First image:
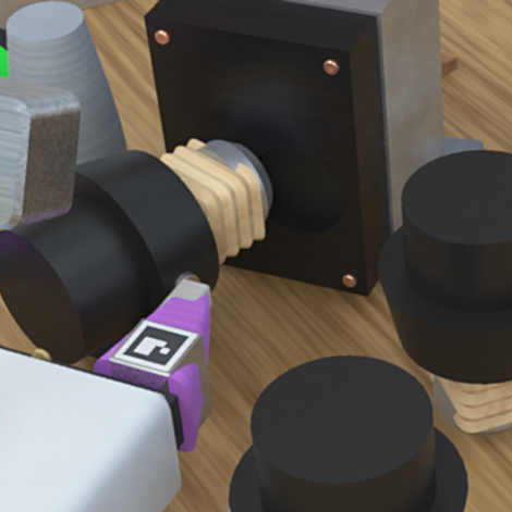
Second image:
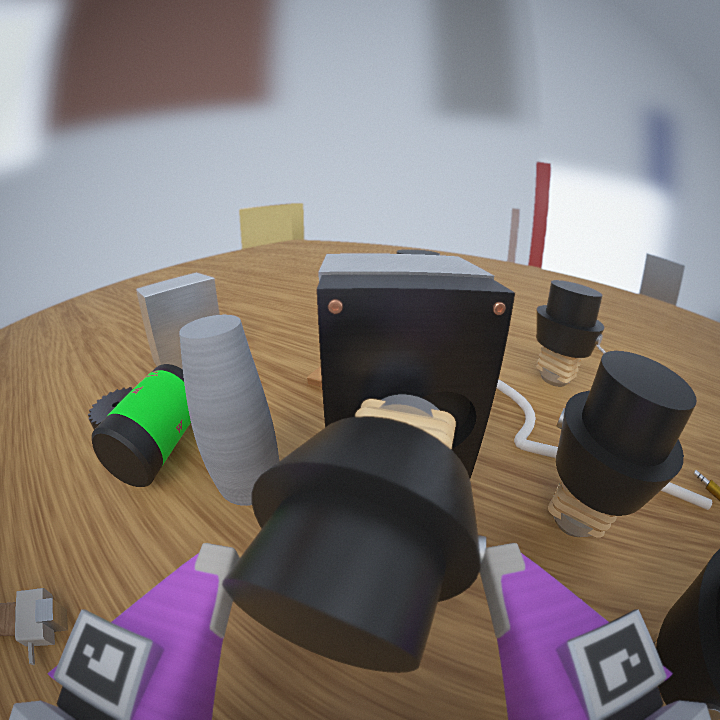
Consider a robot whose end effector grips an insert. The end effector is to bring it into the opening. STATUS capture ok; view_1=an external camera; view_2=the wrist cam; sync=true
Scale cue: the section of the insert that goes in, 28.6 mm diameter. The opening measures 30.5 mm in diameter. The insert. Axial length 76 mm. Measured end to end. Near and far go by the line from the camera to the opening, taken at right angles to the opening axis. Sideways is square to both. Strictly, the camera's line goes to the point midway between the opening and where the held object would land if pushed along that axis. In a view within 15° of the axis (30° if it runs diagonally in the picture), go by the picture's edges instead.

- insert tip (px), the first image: (246, 178)
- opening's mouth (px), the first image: (296, 191)
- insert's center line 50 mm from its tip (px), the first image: (111, 255)
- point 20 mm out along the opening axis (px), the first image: (267, 231)
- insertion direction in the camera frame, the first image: [0.37, -0.60, 0.71]
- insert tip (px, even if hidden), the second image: (410, 423)
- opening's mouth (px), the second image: (438, 425)
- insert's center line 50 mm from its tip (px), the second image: (360, 541)
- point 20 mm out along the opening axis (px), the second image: (452, 462)
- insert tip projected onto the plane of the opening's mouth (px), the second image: (407, 412)
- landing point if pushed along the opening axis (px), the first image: (255, 165)

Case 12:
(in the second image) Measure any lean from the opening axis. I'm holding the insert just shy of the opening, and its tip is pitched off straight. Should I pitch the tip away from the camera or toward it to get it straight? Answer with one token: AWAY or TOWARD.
TOWARD

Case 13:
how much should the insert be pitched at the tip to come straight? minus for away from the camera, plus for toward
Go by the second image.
+10°

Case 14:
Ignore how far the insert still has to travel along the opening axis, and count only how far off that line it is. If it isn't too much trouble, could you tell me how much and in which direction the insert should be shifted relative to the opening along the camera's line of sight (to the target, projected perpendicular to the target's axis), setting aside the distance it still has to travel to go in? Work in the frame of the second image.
10.5 mm away from the camera

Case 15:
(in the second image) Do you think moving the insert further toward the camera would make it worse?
Yes

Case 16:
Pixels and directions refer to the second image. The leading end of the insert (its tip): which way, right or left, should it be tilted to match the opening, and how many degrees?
Left, 20°
